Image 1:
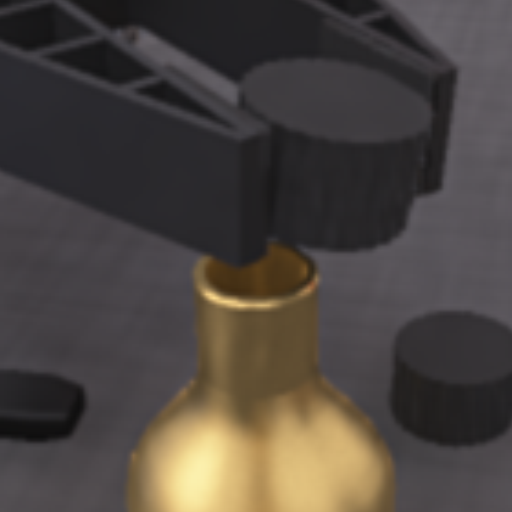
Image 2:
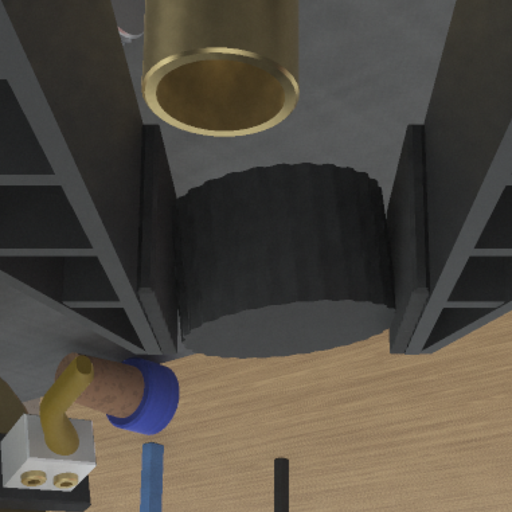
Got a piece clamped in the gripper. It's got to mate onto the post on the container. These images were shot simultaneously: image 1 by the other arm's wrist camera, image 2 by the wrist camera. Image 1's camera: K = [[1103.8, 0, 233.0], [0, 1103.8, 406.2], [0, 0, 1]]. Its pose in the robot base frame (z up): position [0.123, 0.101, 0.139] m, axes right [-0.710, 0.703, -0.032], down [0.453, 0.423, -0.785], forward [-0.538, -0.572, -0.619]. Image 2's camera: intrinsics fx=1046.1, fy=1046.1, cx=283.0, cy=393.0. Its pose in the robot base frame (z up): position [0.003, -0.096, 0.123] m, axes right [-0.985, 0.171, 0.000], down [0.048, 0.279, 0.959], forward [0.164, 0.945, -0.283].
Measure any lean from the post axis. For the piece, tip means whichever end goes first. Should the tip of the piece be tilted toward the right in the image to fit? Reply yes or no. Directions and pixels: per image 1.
yes
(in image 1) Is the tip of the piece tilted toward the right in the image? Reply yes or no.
no
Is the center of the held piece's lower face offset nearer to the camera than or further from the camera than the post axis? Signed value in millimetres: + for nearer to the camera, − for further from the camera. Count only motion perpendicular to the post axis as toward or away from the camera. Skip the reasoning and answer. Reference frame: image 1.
0.8
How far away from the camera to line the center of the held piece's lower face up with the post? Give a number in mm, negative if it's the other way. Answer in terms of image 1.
0.8
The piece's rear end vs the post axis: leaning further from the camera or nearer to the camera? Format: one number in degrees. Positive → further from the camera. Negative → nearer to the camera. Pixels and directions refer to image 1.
-1
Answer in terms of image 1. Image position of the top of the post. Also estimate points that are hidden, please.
x=255, y=270
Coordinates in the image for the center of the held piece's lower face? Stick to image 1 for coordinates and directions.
x=316, y=203
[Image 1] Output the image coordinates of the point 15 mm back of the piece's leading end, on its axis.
x=336, y=98
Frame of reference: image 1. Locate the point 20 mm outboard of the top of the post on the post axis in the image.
x=252, y=138
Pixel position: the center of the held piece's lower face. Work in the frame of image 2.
x=275, y=206
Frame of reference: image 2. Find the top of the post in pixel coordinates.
x=220, y=97
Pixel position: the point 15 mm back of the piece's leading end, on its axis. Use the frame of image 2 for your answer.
x=290, y=331
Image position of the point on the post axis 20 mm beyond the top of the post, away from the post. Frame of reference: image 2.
x=217, y=259
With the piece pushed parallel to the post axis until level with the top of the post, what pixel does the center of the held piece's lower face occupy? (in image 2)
x=275, y=124
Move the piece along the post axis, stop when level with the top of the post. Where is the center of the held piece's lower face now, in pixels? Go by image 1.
x=315, y=273
